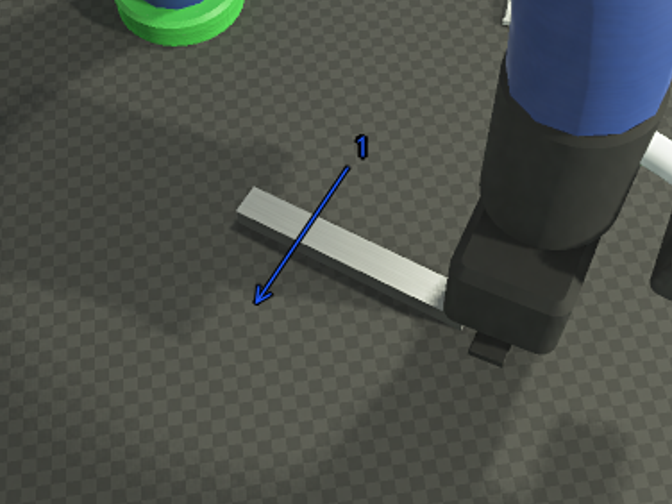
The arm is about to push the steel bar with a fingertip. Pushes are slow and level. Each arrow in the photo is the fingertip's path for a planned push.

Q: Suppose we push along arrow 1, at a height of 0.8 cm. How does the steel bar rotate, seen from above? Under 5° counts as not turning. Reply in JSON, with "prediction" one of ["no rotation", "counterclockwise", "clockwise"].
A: {"prediction": "counterclockwise"}
